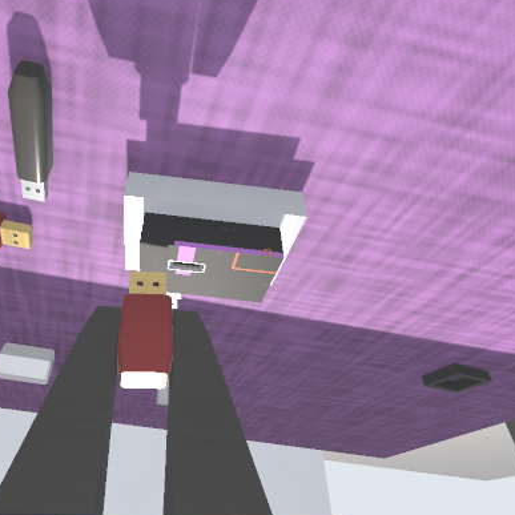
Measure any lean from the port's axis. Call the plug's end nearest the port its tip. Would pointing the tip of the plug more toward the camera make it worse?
No
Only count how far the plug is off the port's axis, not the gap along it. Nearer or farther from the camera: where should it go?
farther
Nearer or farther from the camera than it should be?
nearer
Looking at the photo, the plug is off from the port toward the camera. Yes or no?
Yes
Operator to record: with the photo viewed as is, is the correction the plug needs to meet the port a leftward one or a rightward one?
Rightward
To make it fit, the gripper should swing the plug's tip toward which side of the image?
Right
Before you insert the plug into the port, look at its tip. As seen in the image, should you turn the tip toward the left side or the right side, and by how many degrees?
The right side, 5 degrees
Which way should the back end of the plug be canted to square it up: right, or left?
It should be canted left.
